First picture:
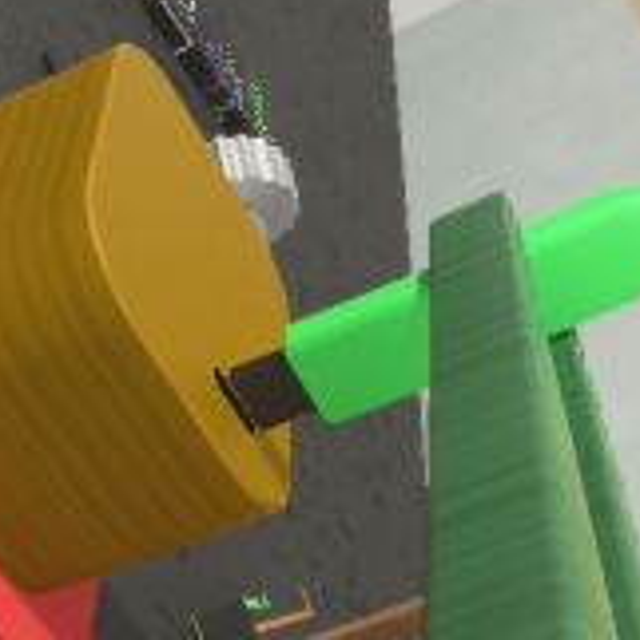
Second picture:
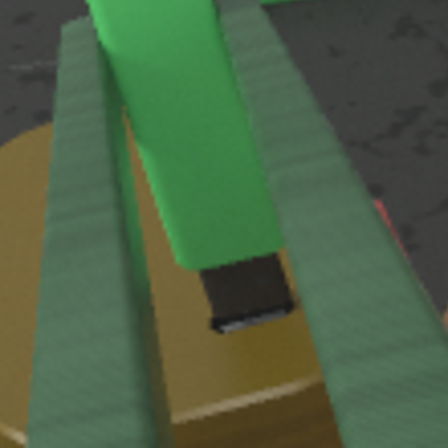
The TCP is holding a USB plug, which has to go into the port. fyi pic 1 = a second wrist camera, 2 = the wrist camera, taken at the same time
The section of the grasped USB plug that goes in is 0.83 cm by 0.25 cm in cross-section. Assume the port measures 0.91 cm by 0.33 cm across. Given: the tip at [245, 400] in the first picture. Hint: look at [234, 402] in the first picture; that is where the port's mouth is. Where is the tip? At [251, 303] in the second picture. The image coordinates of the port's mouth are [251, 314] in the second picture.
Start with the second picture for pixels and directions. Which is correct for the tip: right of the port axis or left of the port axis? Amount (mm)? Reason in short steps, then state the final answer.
Tip at [251, 303], port at [251, 314]
Gap along the axis ≈ 1.1 mm
Pushed straight in, it lands at [254, 312]
Its miss has a component of 3.4 px right
Scale that way ≈ 9.8 px/mm
Offset = 3.4 / 9.8 = 0.3 mm
=> Right, 0.3 mm
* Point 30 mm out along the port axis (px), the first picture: [501, 287]
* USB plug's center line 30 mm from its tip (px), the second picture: [166, 48]
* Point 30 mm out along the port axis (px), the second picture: [163, 52]
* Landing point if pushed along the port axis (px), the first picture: [236, 404]
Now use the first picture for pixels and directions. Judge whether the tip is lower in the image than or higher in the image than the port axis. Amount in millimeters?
Lower, 0.3 mm
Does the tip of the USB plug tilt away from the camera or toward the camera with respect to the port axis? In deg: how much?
Away, 2 degrees
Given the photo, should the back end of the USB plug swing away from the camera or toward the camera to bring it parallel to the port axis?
Away
